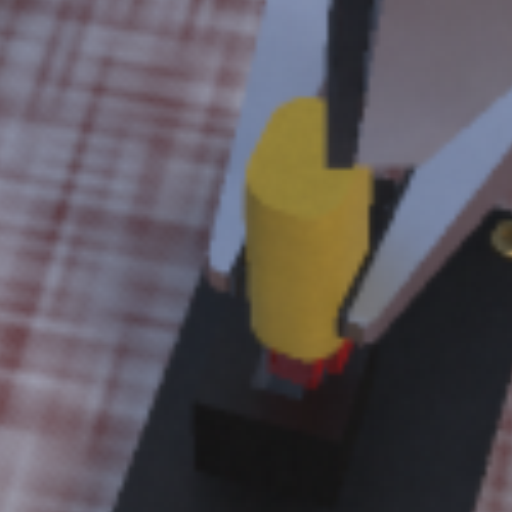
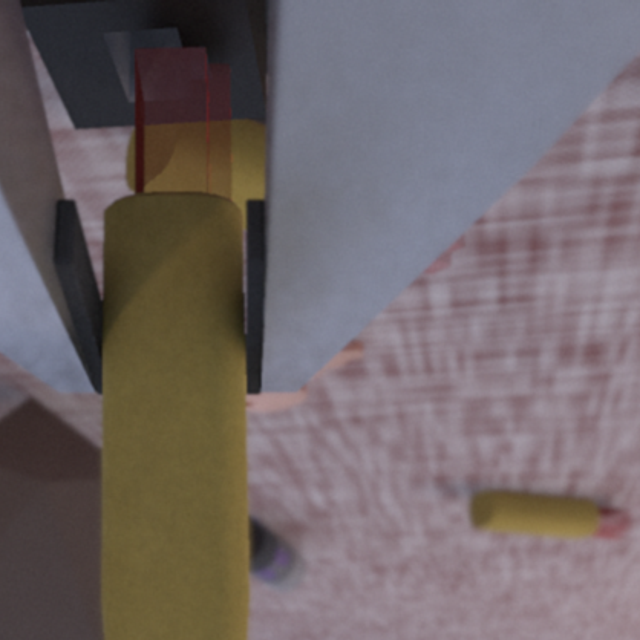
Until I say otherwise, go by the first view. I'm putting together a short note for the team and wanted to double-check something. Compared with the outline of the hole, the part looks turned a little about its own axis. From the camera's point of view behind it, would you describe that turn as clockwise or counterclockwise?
Clockwise

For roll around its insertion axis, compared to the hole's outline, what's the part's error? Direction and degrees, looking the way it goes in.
Clockwise 7°

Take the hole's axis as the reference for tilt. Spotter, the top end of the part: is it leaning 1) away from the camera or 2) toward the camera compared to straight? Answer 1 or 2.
2

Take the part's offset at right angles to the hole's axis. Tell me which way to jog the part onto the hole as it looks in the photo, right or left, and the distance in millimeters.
Left, 3 millimeters

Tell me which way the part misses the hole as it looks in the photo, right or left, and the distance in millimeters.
Right, 3 millimeters

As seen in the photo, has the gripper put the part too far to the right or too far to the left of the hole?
It has put it too far to the right.
